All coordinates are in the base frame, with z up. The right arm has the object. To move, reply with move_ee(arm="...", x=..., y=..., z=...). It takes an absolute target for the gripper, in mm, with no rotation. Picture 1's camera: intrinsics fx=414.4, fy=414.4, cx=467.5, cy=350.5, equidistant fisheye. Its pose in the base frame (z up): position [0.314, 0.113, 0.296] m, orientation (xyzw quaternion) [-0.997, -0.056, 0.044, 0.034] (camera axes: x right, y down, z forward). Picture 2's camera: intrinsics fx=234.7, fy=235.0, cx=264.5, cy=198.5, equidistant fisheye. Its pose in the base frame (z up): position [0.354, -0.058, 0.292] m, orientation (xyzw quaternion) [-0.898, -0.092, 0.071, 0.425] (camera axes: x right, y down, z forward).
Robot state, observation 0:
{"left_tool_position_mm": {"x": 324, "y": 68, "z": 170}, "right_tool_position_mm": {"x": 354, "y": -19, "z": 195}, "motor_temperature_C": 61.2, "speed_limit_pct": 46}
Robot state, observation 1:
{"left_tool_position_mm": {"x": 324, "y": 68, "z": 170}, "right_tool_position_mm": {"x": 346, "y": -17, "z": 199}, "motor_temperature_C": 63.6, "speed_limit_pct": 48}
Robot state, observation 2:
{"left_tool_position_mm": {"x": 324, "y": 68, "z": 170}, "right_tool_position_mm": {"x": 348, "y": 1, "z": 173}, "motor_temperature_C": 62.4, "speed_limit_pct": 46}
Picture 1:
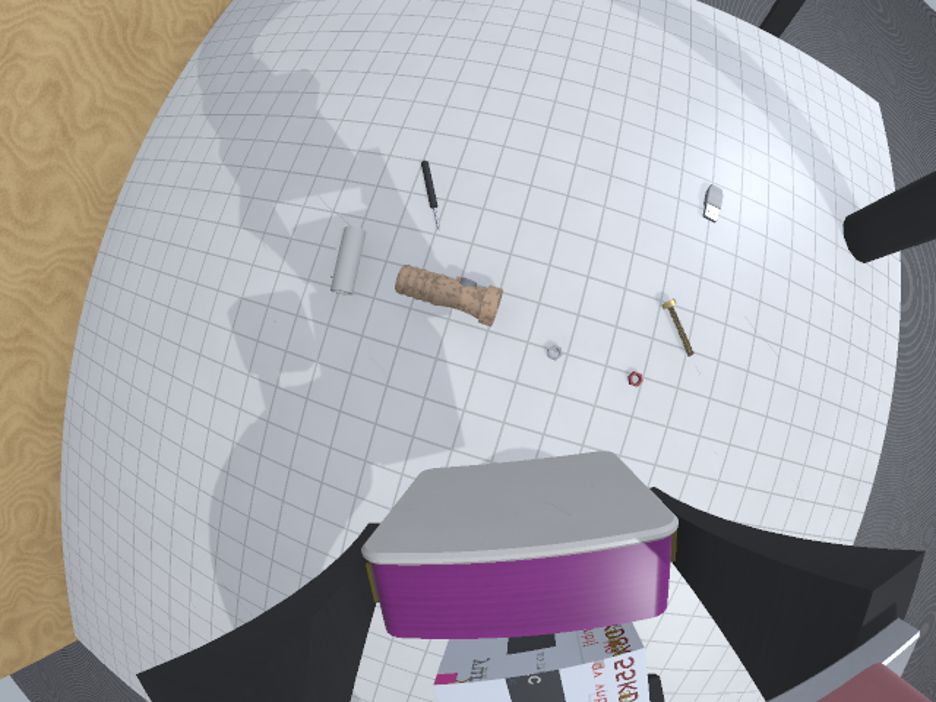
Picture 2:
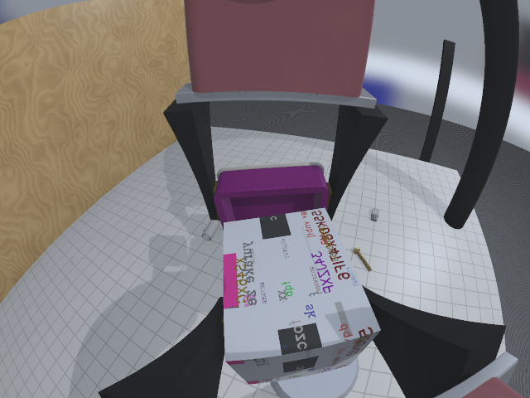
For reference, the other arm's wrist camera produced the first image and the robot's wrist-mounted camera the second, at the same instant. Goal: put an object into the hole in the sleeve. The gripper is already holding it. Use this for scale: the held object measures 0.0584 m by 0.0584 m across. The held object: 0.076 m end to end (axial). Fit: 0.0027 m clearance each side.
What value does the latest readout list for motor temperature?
62.4 C

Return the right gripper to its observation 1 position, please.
move_ee(arm="right", x=346, y=-17, z=199)

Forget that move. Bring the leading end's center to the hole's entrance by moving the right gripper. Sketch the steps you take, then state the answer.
Now at {"x": 348, "y": 1, "z": 173}
Move by {"x": -7, "y": 20, "z": -2}
x: 348 - 7 = 341
y: 1 + 20 = 21
z: 173 - 2 = 171
Answer: move_ee(arm="right", x=341, y=21, z=171)
